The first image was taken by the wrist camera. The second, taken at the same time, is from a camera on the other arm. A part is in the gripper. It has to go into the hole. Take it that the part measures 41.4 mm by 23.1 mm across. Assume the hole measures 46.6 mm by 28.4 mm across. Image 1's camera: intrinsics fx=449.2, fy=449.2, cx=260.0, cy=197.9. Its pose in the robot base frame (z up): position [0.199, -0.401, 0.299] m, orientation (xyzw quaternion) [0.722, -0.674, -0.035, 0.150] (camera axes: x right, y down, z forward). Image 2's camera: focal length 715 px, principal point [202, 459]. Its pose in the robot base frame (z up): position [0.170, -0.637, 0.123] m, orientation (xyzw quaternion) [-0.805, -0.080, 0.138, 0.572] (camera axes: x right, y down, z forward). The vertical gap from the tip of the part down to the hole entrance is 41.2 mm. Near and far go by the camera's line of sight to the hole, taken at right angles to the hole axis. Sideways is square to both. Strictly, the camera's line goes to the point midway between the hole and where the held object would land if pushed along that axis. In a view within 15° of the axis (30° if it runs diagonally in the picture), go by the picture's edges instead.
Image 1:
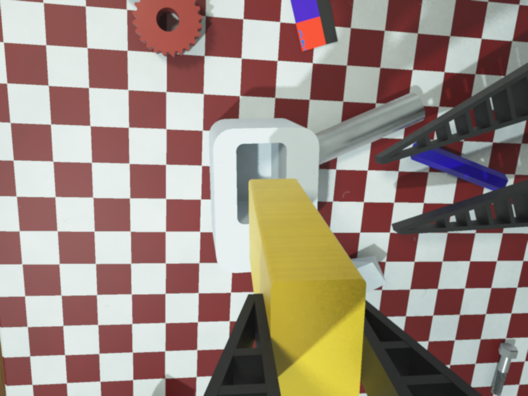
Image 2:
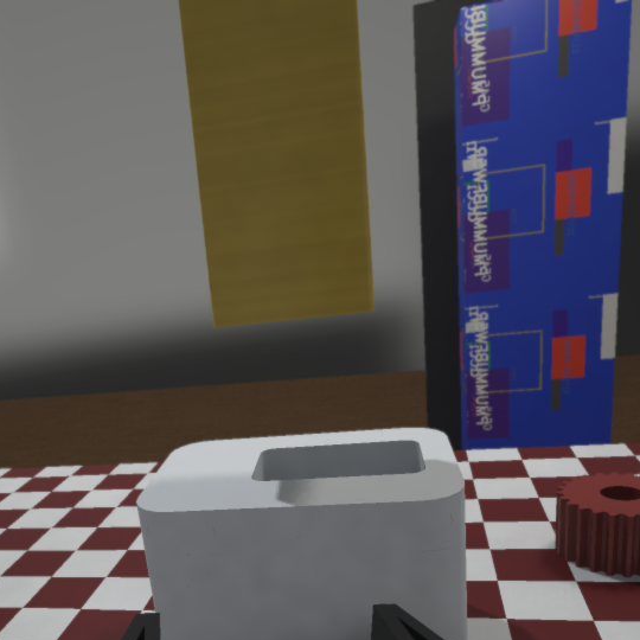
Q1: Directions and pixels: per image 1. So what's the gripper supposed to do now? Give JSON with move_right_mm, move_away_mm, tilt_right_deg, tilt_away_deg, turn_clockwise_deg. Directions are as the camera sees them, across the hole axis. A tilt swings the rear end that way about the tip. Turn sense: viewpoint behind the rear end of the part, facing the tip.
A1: {"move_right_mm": 4.9, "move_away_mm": -6.6, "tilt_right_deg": 4, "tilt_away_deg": 2, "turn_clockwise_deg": 0}
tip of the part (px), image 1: [273, 220]
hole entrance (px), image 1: [261, 184]
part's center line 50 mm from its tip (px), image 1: [286, 262]
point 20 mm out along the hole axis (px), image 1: [267, 193]
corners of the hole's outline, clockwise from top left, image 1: [235, 143], [286, 142], [285, 222], [237, 224]
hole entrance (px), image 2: [337, 459]
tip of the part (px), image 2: [295, 316]
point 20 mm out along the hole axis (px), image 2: [331, 391]
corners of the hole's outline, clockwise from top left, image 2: [262, 449], [418, 439], [427, 472], [249, 481]
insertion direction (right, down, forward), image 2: [0.13, 0.94, 0.31]
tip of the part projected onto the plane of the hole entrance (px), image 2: [308, 460]
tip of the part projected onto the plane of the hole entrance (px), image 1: [260, 198]
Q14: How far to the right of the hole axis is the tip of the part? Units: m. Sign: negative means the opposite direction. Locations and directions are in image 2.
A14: -0.0081
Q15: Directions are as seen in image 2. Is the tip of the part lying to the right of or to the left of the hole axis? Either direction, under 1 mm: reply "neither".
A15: left
